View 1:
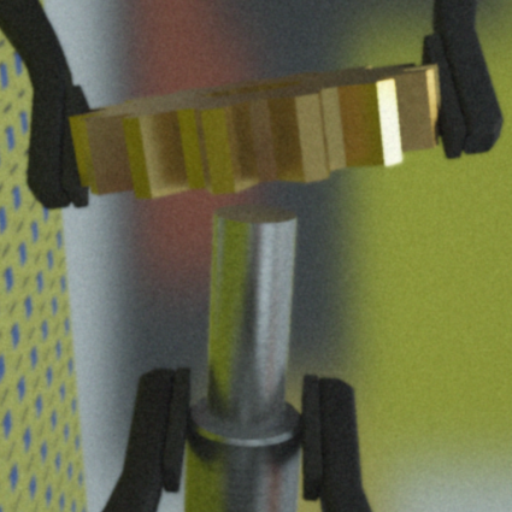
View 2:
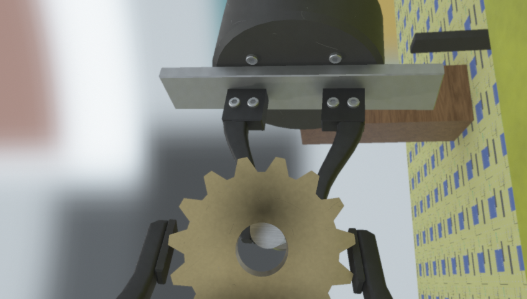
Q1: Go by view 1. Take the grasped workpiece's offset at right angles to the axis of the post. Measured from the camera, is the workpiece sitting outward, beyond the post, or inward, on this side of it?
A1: Outward

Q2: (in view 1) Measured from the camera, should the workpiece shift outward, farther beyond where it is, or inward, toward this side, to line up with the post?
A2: Inward

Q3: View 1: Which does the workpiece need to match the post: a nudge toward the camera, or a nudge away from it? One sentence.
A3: It needs a nudge toward the camera.

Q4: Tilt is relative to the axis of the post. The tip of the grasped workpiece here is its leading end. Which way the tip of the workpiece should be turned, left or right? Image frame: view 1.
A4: It should be turned to the left.
